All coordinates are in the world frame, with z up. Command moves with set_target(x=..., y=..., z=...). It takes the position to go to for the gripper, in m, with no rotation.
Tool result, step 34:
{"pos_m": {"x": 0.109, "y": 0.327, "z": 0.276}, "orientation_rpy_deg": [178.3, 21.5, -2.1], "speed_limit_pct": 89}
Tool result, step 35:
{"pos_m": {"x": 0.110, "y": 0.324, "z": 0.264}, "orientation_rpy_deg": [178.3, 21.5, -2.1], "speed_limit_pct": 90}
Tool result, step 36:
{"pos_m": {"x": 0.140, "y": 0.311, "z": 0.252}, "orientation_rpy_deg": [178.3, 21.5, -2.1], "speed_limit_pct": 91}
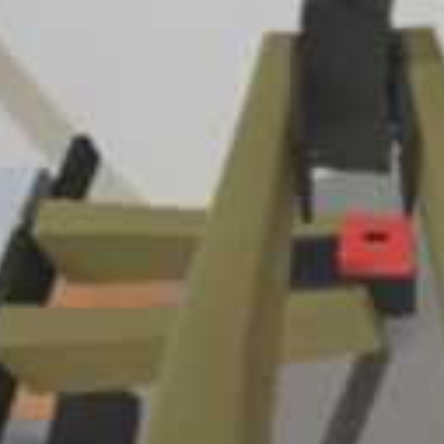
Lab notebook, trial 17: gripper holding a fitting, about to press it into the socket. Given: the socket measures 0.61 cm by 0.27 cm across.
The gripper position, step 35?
{"x": 0.110, "y": 0.324, "z": 0.264}

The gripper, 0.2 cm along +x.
set_target(x=0.142, y=0.311, z=0.252)
